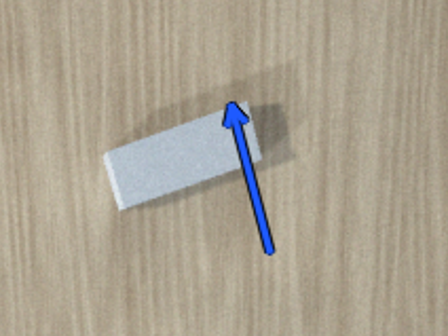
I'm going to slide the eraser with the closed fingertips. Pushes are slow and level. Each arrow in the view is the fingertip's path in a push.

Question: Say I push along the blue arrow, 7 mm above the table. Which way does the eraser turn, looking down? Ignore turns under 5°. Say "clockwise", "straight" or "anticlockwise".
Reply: anticlockwise
